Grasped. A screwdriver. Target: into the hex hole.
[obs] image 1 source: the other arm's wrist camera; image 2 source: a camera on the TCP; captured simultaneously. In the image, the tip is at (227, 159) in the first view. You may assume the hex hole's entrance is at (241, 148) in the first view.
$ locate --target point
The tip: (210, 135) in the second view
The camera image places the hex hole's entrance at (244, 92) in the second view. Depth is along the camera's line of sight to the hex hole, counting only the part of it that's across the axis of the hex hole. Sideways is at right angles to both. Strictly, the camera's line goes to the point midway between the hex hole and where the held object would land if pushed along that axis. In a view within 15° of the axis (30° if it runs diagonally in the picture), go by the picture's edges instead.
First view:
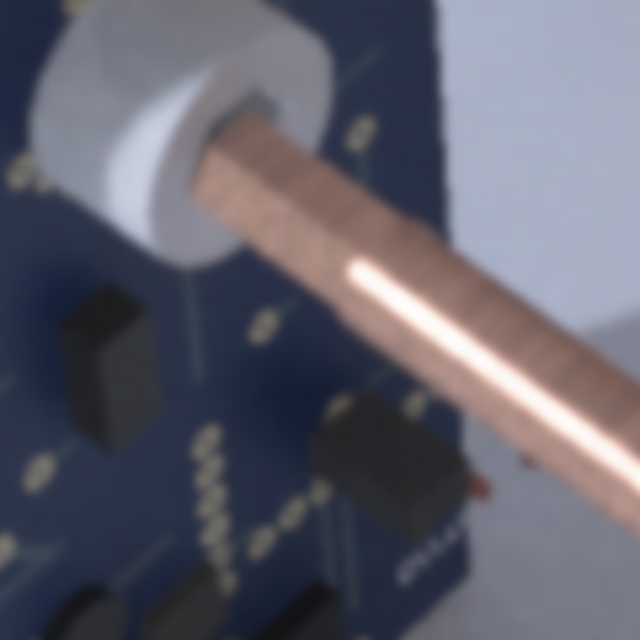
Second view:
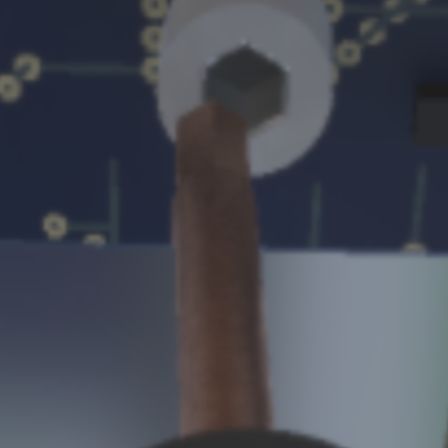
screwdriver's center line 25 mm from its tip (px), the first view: (626, 450)
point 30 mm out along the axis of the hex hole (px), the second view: (234, 320)
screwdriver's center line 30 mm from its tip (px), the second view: (224, 369)
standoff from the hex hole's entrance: 1.6 mm
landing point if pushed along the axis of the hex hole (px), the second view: (211, 124)
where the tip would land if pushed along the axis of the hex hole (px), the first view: (202, 143)
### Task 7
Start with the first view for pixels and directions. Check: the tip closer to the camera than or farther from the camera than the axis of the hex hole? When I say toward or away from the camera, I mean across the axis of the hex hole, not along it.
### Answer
closer
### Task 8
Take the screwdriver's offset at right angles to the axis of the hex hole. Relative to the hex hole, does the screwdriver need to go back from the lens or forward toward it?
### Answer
Back from the lens, 3.3 mm.
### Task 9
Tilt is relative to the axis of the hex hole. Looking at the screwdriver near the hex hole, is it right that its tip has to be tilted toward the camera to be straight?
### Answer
No
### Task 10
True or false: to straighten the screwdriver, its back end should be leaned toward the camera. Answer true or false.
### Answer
true
